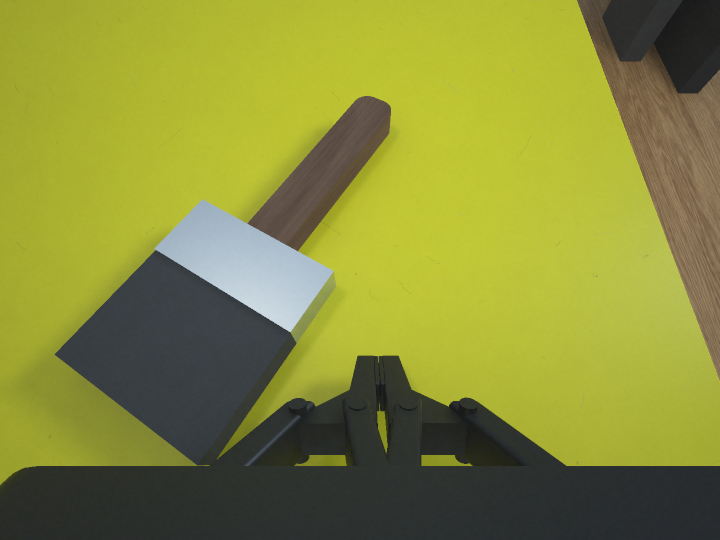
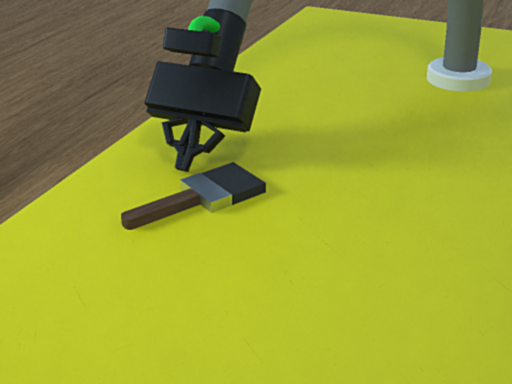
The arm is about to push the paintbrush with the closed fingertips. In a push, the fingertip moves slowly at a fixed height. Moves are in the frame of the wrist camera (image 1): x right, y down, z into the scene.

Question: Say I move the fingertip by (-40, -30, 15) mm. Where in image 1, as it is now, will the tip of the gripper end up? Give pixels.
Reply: (268, 277)

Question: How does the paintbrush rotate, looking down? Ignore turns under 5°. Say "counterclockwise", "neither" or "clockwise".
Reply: neither
